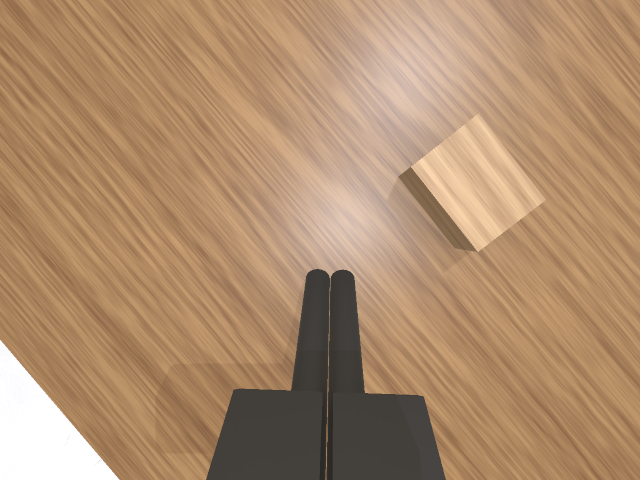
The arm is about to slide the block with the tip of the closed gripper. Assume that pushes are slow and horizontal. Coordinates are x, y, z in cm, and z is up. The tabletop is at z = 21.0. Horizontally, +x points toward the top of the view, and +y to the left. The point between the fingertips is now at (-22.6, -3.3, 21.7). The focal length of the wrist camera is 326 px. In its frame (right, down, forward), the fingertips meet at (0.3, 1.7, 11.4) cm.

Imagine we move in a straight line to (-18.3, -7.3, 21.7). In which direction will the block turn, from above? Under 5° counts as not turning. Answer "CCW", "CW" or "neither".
CW
